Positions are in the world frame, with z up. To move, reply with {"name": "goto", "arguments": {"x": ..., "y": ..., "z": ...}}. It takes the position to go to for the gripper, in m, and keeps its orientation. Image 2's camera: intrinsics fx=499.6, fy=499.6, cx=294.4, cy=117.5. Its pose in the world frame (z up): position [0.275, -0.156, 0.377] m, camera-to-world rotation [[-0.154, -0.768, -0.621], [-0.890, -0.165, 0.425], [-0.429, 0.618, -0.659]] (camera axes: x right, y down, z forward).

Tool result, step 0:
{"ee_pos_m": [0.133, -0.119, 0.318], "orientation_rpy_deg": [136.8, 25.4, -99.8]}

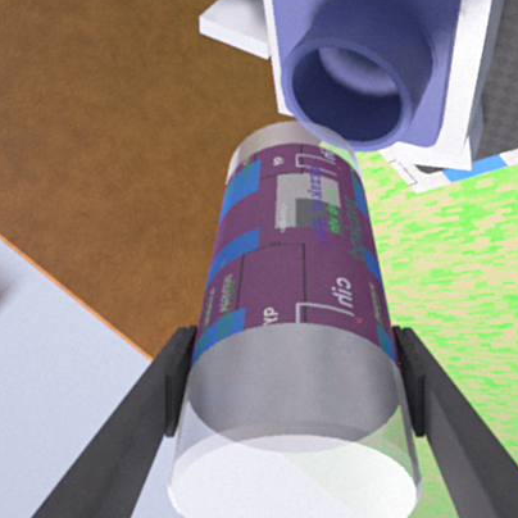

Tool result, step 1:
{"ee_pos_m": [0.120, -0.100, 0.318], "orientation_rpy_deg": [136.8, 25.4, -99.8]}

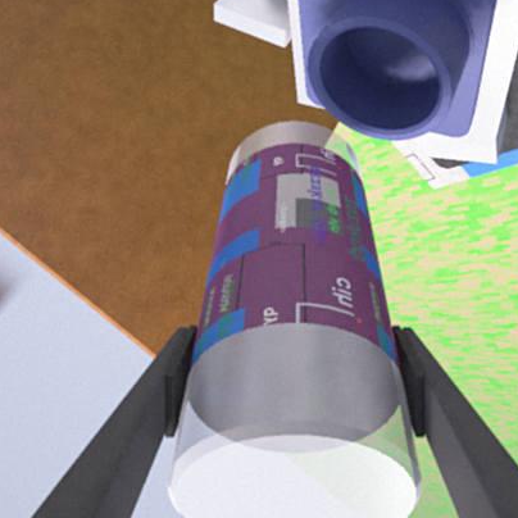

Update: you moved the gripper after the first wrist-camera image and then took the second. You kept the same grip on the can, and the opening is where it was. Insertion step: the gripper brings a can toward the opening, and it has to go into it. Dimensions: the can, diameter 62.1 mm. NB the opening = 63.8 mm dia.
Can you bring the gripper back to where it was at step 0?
{"name": "goto", "arguments": {"x": 0.133, "y": -0.119, "z": 0.318}}

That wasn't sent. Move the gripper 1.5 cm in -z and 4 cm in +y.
{"name": "goto", "arguments": {"x": 0.120, "y": -0.060, "z": 0.303}}
